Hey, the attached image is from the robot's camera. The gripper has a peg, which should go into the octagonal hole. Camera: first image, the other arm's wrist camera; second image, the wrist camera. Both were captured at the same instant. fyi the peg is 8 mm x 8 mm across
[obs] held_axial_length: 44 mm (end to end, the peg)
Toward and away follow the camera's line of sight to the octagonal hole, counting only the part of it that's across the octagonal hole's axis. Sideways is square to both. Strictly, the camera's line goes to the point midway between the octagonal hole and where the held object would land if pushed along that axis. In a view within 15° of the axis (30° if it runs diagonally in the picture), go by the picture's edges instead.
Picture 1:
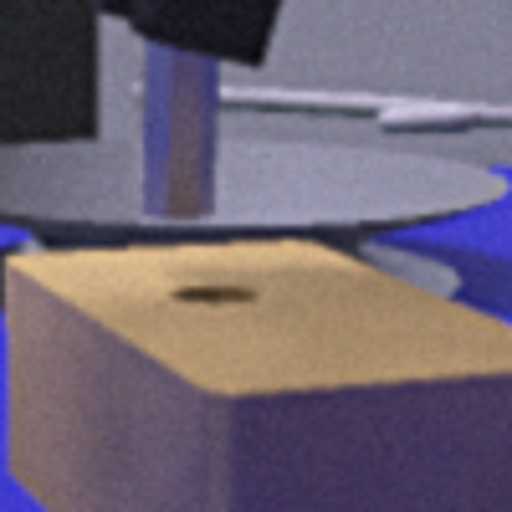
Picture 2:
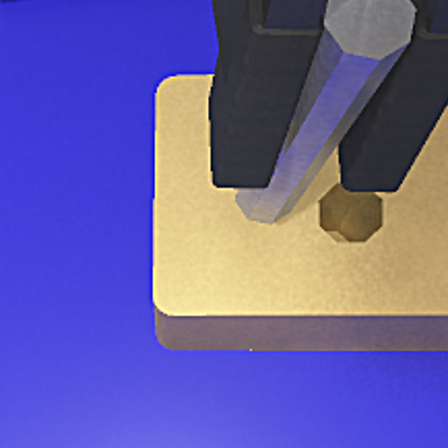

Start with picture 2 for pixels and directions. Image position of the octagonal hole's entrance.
(350,212)
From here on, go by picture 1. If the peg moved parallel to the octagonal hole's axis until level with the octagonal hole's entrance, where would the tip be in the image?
(174,272)
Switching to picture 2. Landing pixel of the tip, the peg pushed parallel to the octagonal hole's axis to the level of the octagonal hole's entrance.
(259,213)
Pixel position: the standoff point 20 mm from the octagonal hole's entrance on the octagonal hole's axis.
(383,154)
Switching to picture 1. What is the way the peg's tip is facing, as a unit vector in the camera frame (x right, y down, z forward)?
[-0.07, 0.96, 0.28]
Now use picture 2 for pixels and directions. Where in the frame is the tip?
(264,195)
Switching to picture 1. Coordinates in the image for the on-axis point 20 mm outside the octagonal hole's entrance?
(217,103)
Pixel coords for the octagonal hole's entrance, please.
(215,294)
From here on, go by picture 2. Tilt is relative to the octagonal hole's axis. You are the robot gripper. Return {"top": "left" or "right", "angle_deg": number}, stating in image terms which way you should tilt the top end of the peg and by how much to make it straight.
{"top": "left", "angle_deg": 6}
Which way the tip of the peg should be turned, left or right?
It should be turned to the right.
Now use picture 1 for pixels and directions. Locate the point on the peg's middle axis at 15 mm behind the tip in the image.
(181,76)
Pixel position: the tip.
(175,210)
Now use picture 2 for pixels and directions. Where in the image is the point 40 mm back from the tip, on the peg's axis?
(357,38)
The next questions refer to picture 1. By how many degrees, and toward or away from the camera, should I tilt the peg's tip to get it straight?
6 degrees, toward the camera.
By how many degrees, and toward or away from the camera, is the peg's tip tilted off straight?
6 degrees, away from the camera.
